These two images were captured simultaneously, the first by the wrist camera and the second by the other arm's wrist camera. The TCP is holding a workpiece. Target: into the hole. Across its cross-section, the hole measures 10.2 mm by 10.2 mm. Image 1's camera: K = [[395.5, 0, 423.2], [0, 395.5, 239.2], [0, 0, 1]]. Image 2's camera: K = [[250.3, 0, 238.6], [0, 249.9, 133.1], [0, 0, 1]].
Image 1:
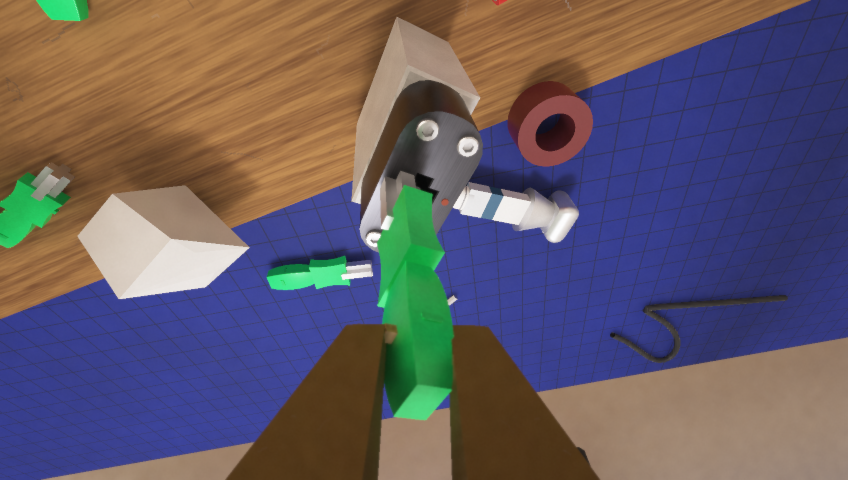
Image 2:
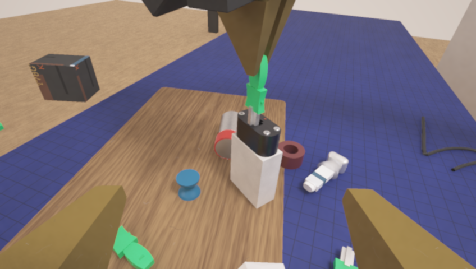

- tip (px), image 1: (400, 187)
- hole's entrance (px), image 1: (417, 192)
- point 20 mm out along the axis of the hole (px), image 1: (425, 240)
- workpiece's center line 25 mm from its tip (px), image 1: (406, 251)
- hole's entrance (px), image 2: (257, 121)
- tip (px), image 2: (253, 122)
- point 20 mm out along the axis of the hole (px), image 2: (259, 101)
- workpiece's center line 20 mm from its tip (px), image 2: (255, 102)
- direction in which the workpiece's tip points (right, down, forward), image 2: [-0.04, 0.81, 0.58]
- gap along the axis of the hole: 0 mm
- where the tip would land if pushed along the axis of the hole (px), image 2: (253, 123)
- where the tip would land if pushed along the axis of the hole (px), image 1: (399, 186)
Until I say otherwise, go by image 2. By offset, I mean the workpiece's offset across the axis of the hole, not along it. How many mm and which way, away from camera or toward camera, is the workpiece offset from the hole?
3 mm toward the camera.
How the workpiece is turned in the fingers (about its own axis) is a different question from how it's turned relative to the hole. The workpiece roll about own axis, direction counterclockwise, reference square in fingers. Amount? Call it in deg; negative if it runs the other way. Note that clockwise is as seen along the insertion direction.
-23
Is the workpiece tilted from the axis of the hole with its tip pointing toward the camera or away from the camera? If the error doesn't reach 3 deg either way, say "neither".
neither
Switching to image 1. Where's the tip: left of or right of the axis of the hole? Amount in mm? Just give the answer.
4 mm left
